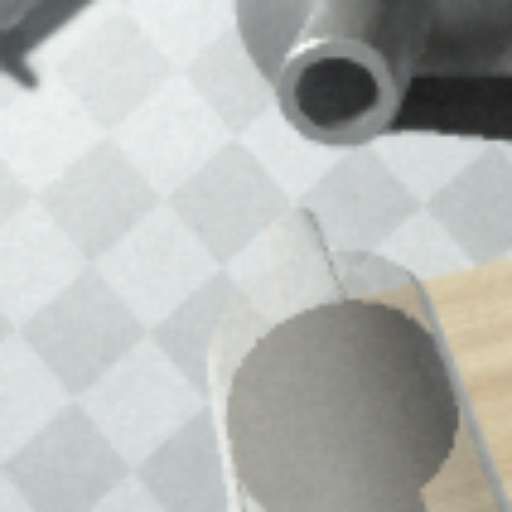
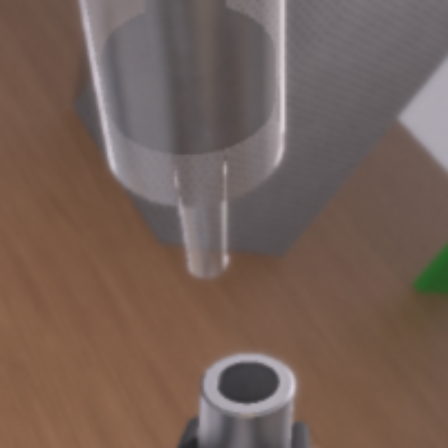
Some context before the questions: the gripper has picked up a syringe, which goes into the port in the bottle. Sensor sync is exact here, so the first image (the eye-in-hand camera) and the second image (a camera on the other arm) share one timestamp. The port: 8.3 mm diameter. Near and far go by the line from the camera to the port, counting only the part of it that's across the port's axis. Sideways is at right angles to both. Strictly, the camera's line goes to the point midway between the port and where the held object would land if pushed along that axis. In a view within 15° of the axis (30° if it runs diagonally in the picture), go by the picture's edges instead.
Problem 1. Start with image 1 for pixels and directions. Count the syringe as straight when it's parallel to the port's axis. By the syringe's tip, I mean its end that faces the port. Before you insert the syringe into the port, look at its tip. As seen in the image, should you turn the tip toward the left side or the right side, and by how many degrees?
The right side, 17.9 degrees

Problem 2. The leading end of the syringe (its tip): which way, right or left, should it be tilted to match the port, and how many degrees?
Right, 17.9°

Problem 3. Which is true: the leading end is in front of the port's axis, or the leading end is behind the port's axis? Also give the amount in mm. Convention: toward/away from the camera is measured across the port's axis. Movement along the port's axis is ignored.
6 mm behind

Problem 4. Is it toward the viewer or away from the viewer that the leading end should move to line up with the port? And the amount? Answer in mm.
6 mm toward

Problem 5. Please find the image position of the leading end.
[292, 229]

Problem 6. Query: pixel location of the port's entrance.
[337, 94]

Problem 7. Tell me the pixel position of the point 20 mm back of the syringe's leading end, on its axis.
[323, 341]

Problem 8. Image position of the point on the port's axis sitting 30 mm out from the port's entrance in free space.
[266, 241]

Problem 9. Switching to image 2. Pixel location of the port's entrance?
[248, 381]

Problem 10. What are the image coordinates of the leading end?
[208, 264]

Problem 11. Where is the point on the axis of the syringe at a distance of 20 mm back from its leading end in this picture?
[198, 151]

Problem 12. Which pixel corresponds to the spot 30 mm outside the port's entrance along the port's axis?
[259, 180]

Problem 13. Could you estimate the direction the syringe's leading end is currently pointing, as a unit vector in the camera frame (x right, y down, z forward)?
[-0.10, 0.74, 0.66]

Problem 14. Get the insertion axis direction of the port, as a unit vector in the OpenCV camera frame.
[-0.11, 0.92, 0.37]

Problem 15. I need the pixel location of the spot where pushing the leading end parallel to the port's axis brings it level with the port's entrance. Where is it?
[204, 373]

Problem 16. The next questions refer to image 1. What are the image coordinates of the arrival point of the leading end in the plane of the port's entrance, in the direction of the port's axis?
[330, 147]

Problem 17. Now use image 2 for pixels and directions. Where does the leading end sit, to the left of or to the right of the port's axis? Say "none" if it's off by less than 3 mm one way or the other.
left

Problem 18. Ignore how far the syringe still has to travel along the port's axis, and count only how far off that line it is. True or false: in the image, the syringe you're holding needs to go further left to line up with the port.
False

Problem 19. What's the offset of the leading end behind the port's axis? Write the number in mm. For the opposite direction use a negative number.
+2

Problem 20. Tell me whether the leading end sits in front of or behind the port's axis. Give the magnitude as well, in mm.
2 mm behind
